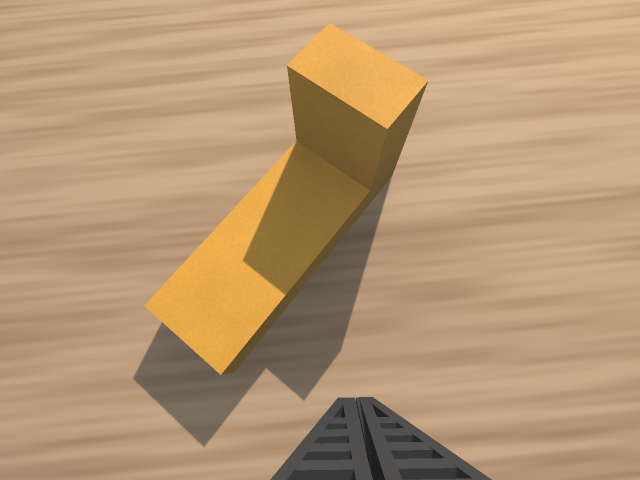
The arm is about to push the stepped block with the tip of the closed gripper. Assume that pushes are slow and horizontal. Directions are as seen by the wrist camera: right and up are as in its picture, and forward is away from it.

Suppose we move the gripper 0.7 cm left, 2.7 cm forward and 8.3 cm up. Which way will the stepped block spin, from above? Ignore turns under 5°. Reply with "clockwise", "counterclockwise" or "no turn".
counterclockwise

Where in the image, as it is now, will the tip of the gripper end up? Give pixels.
(331, 167)
